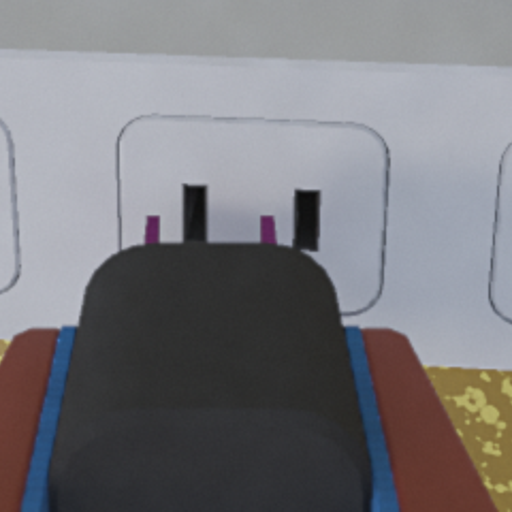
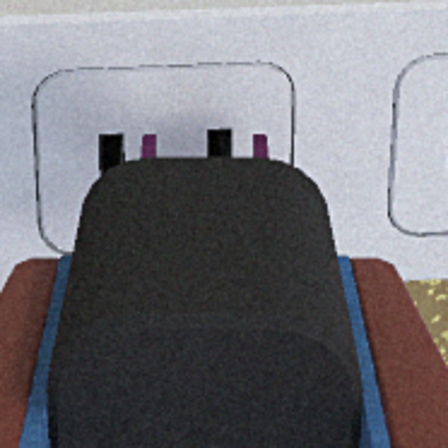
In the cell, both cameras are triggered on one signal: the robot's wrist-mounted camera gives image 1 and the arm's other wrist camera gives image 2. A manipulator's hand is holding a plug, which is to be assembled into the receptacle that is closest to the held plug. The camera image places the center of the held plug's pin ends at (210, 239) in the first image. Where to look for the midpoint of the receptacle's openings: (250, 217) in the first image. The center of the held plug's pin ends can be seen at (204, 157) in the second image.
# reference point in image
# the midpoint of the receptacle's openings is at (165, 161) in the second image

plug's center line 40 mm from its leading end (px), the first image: (210, 497)
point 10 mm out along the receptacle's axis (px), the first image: (244, 264)
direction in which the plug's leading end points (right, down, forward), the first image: [0.00, -0.30, 0.95]
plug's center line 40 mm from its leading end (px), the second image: (204, 399)
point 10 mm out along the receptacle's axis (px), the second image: (171, 205)
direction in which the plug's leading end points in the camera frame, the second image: [0.00, -0.30, 0.95]
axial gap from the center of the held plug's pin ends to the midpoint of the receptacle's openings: 0.0024 m
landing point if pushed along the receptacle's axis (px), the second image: (202, 147)
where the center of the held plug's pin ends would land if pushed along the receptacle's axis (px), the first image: (212, 228)
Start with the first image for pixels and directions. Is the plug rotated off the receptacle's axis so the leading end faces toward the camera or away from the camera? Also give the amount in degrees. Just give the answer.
away, 1°
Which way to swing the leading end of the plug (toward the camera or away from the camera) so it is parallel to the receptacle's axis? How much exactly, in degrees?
toward, 1°
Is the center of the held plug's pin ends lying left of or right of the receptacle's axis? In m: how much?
left, 0.0041 m
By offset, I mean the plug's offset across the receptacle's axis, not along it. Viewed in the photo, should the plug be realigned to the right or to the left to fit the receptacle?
Right
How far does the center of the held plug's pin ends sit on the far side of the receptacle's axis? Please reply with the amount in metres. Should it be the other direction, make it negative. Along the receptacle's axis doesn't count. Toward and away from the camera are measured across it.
0.0022
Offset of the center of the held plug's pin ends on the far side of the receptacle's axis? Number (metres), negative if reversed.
0.0022
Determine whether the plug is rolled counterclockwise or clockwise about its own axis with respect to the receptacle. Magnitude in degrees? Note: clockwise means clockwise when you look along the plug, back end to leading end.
0°
